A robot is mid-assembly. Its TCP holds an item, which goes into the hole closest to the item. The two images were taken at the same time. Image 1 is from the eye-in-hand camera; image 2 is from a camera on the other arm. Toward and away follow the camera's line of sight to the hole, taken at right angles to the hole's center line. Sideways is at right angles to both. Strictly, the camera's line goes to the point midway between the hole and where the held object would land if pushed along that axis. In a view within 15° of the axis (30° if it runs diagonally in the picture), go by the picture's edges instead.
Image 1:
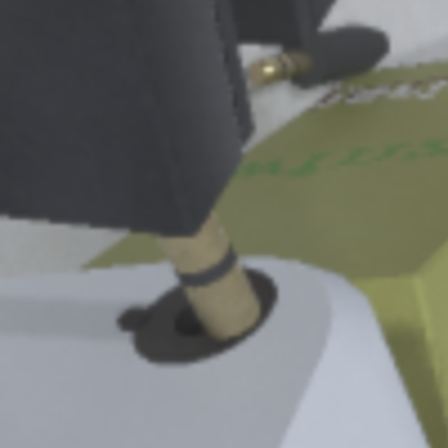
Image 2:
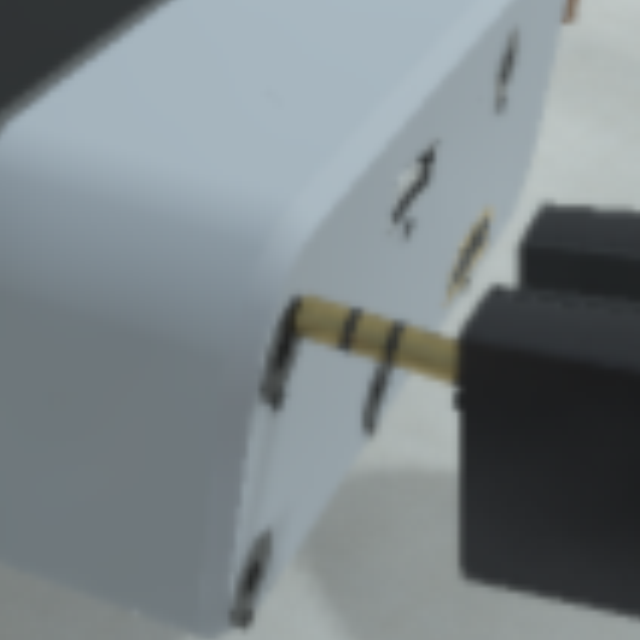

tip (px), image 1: (235, 325)
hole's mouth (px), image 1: (204, 315)
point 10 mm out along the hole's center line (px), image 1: (135, 173)
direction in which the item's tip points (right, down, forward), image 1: [0.28, 0.66, 0.70]
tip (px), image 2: (296, 313)
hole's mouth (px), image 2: (283, 349)
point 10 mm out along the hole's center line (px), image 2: (403, 388)
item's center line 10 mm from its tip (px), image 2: (418, 350)
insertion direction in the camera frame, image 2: [-0.91, -0.34, 0.26]
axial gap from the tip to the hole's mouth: 0 mm
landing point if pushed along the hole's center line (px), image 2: (294, 313)
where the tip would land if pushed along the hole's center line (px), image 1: (236, 327)
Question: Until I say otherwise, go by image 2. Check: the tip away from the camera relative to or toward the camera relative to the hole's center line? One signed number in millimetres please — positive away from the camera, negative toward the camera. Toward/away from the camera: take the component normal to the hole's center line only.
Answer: 0
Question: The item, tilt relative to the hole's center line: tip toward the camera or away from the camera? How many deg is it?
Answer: toward, 1.2°
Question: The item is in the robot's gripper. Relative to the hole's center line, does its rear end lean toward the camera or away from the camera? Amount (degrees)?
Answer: away, 1.2°
